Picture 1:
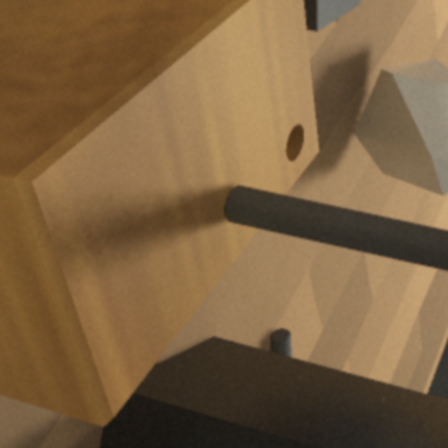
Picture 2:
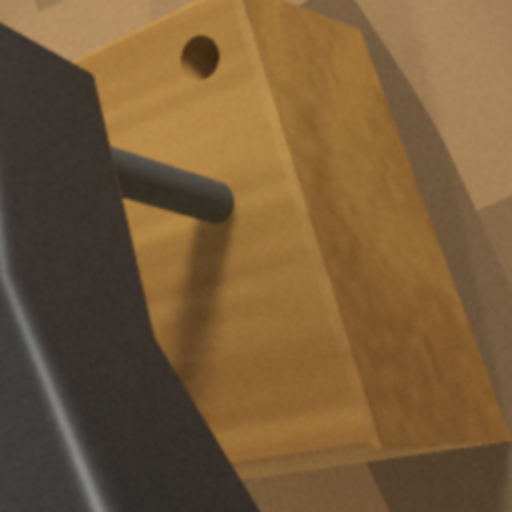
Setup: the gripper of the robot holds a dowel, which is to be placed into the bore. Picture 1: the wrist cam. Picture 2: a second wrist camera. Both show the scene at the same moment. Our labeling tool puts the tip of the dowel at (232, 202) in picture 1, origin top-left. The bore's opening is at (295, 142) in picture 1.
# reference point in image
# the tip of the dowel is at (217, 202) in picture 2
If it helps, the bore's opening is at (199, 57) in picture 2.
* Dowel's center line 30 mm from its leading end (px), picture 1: (431, 247)
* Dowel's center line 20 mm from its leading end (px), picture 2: (124, 174)
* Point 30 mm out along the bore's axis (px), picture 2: (55, 13)
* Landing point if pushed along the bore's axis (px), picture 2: (218, 203)
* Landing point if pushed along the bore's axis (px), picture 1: (230, 202)
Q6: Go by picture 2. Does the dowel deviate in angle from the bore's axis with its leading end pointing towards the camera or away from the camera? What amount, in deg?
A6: Away, 1°
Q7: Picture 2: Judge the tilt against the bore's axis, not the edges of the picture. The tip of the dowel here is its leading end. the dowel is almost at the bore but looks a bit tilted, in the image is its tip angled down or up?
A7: its tip is angled down.
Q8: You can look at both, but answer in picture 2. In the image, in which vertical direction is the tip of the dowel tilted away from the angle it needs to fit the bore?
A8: Down
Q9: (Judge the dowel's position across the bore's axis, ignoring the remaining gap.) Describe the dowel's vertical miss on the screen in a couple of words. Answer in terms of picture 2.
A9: Too far down
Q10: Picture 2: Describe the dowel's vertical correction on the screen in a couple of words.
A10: Move it up
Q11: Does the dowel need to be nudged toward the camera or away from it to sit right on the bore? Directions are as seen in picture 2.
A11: Away from it
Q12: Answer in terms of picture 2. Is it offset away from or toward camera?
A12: Toward
